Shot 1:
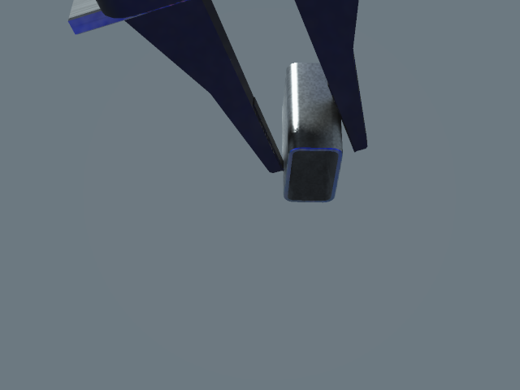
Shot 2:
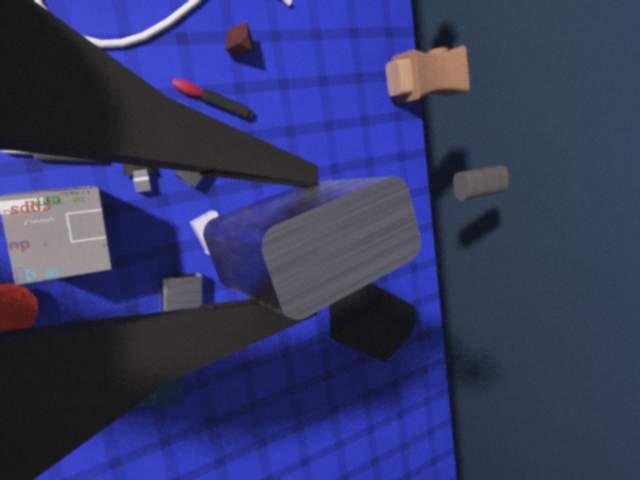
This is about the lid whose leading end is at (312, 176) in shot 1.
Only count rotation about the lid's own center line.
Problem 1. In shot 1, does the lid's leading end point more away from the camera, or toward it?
toward
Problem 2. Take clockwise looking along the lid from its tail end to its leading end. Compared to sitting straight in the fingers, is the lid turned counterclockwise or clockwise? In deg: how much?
counterclockwise, 22 degrees
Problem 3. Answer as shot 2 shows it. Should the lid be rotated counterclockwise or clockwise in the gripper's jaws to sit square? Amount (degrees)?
clockwise, 22 degrees
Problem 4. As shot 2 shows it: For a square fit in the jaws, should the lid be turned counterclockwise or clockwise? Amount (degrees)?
clockwise, 22 degrees
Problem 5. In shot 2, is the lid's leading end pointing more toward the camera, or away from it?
away
